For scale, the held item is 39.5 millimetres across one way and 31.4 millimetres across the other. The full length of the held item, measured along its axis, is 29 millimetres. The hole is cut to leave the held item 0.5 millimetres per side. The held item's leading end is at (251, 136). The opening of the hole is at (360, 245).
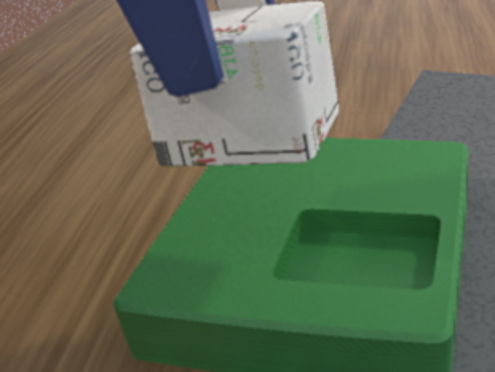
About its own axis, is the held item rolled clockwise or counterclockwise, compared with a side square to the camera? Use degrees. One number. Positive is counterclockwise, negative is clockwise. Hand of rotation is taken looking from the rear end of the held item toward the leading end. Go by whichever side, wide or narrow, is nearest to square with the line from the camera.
-23.3
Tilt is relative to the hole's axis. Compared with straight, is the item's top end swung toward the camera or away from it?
The top end is swung away from the camera.
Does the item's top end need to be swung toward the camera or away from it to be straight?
The top end needs to be swung toward the camera.
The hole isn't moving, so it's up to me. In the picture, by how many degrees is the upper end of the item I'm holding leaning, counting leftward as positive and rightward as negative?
3.2°
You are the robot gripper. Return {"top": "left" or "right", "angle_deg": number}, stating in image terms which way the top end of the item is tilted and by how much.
{"top": "left", "angle_deg": 3.2}
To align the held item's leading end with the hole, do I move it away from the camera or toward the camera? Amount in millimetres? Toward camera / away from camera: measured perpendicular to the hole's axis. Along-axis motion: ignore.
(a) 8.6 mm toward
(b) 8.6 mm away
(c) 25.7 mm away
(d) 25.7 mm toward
a
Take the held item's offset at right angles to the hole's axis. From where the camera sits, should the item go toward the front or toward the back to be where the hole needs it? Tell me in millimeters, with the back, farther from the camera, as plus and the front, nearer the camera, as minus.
-8.6 mm
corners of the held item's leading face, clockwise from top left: (204, 116), (338, 109), (310, 162), (157, 167)
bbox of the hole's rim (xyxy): [268, 208, 442, 290]
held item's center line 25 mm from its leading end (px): (232, 40)
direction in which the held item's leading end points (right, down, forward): [0.12, 0.88, 0.46]
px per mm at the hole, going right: 3.8
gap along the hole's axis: 30.5 mm
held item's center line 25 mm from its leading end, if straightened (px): (237, 41)
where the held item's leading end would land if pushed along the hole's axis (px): (266, 237)
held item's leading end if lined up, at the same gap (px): (353, 141)
